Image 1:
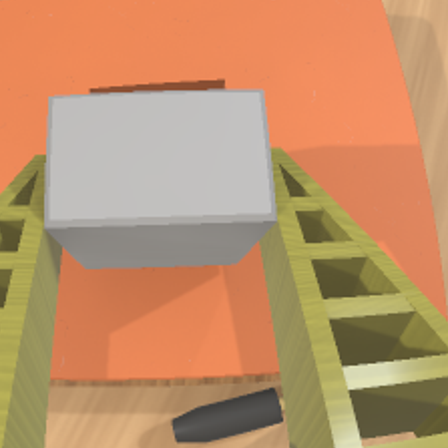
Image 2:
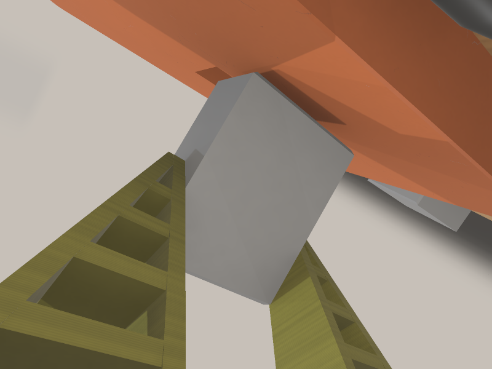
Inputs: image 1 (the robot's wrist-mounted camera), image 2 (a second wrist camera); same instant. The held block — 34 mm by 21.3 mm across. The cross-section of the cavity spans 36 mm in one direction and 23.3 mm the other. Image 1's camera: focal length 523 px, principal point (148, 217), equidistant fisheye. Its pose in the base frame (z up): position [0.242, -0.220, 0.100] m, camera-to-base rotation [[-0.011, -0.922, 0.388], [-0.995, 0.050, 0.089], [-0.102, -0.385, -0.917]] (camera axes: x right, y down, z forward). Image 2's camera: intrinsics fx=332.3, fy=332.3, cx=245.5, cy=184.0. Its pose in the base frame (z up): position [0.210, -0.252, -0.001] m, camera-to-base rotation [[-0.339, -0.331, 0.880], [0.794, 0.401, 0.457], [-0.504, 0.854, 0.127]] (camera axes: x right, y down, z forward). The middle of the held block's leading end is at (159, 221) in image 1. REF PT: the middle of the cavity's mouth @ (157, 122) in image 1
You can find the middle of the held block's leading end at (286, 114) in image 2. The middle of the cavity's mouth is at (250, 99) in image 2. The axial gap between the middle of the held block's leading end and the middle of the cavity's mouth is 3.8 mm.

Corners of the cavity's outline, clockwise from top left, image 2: (194, 71), (216, 66), (309, 129), (275, 123)
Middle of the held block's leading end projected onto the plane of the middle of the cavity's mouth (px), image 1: (160, 226)
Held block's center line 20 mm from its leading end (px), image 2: (247, 181)
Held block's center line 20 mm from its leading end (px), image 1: (159, 197)

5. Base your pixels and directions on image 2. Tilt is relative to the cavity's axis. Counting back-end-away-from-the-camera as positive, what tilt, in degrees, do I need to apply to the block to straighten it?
4 degrees

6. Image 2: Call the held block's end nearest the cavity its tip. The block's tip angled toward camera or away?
away
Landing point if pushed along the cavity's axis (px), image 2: (293, 101)

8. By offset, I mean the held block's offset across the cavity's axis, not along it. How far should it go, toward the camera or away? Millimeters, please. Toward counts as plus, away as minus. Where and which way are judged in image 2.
-24.9 mm

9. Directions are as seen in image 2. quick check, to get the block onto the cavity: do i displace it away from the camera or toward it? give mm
away from the camera, 24.9 mm

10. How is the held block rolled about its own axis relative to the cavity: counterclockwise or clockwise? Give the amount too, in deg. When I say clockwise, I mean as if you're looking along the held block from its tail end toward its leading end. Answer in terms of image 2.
0°
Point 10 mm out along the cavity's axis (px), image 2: (236, 126)
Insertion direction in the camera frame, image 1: [0.10, 0.28, 0.95]

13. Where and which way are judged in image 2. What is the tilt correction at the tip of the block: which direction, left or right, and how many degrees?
Left, 3°

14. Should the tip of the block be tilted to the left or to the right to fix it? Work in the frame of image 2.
The tip should be tilted to the left.
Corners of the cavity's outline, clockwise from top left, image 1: (89, 88), (224, 79), (232, 160), (87, 169)

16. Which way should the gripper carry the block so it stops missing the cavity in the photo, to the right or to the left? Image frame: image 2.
It should carry it to the left.
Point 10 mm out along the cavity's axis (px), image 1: (154, 103)
